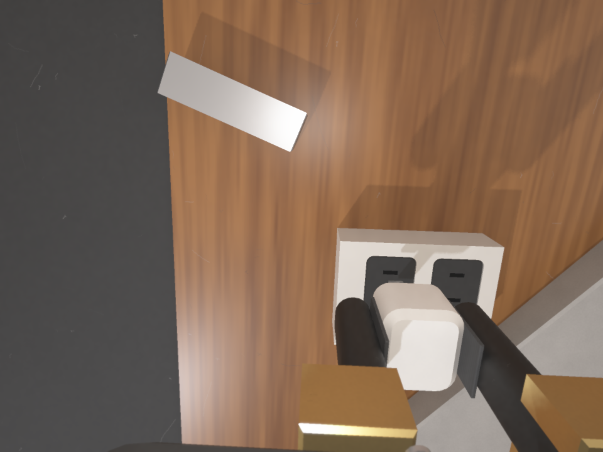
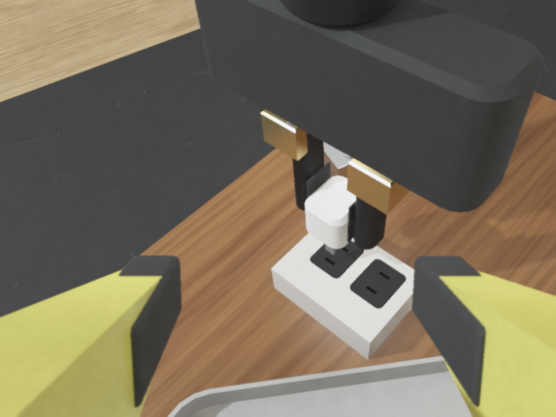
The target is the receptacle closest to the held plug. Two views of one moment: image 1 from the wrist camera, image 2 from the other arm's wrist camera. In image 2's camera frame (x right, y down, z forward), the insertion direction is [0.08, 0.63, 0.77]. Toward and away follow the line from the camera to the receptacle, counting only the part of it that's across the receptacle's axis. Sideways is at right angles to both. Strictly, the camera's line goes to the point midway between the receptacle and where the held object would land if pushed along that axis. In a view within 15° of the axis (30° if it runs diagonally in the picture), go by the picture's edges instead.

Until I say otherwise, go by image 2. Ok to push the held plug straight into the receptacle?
Yes. It's lined up and straight, so slide it straight in.
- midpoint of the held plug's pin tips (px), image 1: [393, 295]
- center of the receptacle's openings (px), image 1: [389, 285]
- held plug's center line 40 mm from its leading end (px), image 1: [418, 347]
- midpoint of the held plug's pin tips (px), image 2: [336, 245]
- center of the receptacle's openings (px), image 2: [336, 254]
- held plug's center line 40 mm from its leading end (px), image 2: [337, 202]
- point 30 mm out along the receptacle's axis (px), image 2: [337, 225]
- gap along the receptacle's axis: 10.6 mm
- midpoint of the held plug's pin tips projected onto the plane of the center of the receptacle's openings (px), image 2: [336, 254]
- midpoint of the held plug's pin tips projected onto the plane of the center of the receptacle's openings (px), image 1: [389, 285]
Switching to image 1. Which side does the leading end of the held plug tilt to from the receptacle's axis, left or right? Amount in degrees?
0°
